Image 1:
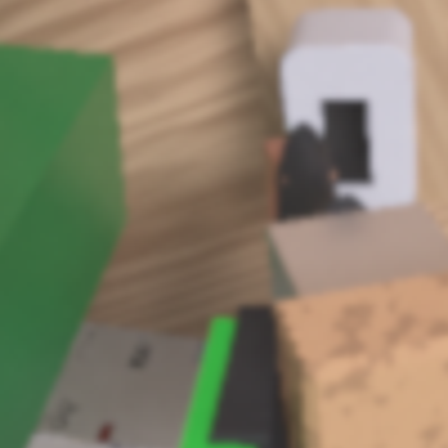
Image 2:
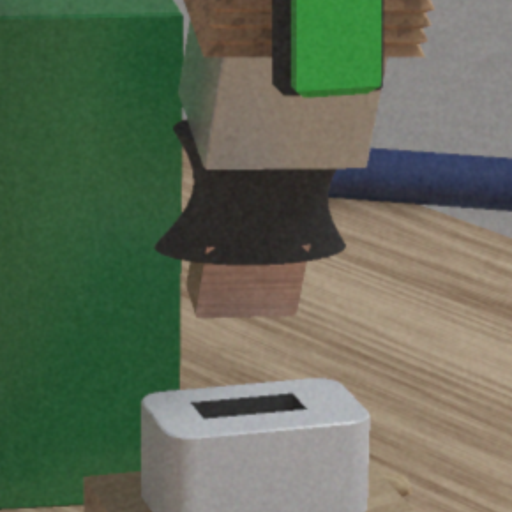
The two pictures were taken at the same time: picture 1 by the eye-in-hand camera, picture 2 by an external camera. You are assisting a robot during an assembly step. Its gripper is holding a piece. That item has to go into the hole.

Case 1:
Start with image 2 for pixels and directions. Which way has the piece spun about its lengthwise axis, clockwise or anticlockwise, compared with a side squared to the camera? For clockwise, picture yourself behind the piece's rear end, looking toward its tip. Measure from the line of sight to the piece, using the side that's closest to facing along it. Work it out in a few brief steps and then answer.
Across its tip, its midline runs from [192, 304] to [288, 302]
Square to the camera, that would run from [191, 294] to [289, 312]
So it's rolled about 18° anticlockwise
=> anticlockwise
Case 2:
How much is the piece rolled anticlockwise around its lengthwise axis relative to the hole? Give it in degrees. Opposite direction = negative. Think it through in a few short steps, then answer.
Across its tip, its midline runs from [192, 304] to [288, 302]
Matched to the hole, that would run from [192, 305] to [287, 300]
So it's rolled about 3° clockwise
=> -3
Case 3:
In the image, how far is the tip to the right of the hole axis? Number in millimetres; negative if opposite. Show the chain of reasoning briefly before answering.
Tip at [240, 303], hole at [248, 405]
Gap along the axis ≈ 15.2 mm
Pushed straight in, it lands at [239, 388]
Its miss has a component of 9.6 px to the left
Scale that way ≈ 5.92 px/mm
Offset = 9.6 / 5.92 = 1.6 mm
=> -1.6
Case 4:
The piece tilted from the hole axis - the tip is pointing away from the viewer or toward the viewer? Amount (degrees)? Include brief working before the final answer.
If it were straight, the piece would be seen about 72° from end-on
It's seen about 53° from end-on
Its rear end leans 72 - 53 = 19° toward the viewer, so its tip points away from the viewer
=> away, 19°
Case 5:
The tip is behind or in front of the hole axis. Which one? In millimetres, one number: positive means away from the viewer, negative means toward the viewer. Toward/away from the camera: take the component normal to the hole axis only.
8.6
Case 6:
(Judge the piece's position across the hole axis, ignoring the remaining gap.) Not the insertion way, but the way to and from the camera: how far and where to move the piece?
8.6 mm closer to the camera
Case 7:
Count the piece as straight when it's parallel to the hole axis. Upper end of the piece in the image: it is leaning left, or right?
right
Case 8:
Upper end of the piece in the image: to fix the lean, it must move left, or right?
left
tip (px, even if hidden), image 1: [289, 182]
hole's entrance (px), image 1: [347, 143]
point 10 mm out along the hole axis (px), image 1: [343, 171]
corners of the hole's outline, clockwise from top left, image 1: [319, 98], [368, 97], [373, 185], [328, 186]
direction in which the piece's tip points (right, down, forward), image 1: [-0.33, -0.52, 0.78]
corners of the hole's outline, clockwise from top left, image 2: [189, 402], [292, 392], [308, 409], [203, 419]
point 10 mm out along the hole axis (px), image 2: [249, 349]
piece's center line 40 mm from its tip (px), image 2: [275, 109]
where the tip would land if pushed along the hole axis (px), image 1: [299, 139]
